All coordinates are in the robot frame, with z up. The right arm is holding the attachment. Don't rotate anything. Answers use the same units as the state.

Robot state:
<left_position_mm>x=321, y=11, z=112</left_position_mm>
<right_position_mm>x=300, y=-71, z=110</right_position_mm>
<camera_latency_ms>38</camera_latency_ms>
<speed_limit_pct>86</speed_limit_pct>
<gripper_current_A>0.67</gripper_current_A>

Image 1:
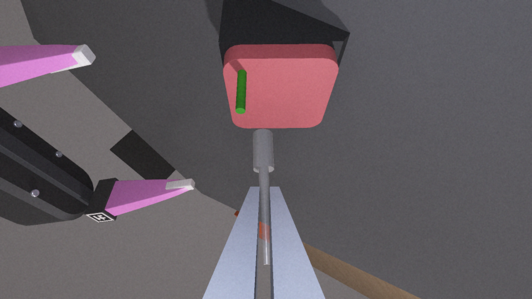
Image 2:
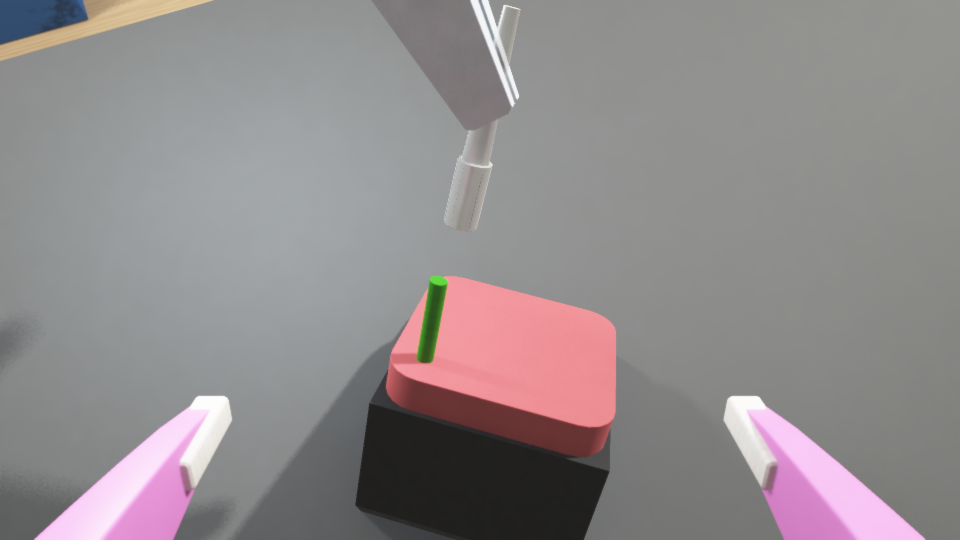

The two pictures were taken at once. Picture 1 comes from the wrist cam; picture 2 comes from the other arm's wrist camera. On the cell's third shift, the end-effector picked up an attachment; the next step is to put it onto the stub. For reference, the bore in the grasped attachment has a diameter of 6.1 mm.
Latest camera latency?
38 ms
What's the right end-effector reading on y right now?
-71 mm
